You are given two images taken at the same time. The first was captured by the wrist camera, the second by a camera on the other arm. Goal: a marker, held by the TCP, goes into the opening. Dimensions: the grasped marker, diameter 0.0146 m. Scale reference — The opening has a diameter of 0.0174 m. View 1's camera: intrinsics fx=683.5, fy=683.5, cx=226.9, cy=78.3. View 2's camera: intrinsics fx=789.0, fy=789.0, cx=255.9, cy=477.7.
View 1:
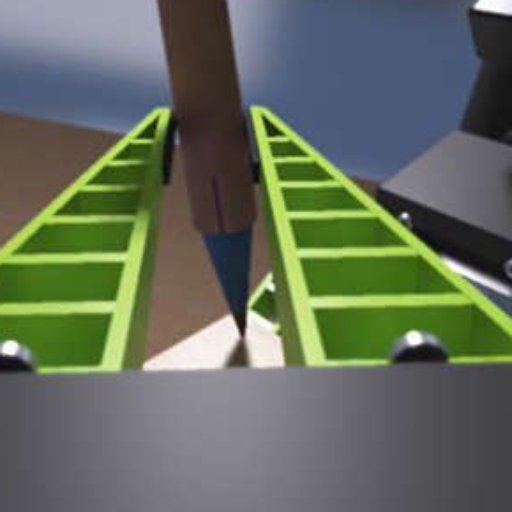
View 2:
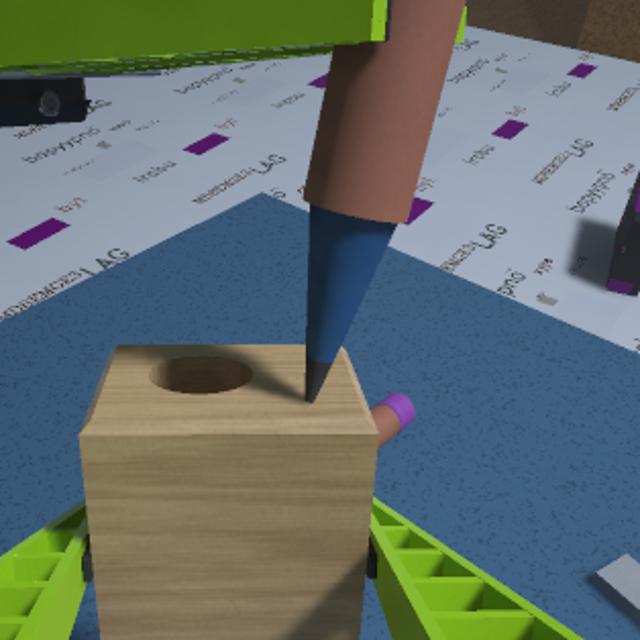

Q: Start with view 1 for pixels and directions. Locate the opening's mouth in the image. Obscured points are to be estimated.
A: [255, 404]

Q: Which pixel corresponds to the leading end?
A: [243, 335]

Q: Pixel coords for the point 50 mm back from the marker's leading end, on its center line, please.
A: [211, 126]

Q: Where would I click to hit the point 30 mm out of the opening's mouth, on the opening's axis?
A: [256, 274]

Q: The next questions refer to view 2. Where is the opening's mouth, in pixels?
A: [201, 373]

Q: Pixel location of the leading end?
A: [309, 401]

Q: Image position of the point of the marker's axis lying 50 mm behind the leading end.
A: [396, 30]

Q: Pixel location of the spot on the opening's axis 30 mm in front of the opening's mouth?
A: [196, 182]

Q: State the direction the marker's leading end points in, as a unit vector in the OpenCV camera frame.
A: [-0.19, 0.88, 0.44]

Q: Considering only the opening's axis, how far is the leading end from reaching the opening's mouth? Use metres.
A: 0.0003 m

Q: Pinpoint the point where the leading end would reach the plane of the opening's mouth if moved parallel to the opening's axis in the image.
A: [309, 402]

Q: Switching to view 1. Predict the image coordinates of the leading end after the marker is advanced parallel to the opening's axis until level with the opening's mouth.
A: [243, 336]

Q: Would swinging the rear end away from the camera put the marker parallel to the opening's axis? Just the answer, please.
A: No

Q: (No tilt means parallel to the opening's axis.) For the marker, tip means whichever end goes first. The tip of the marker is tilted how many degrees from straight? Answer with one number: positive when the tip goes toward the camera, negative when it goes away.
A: +6.5°

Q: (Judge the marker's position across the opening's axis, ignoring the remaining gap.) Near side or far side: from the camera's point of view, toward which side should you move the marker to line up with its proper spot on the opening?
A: Near side

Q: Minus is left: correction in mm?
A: 2.8 mm

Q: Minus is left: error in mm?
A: -2.8 mm

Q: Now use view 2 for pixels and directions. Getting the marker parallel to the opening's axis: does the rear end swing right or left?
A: Left
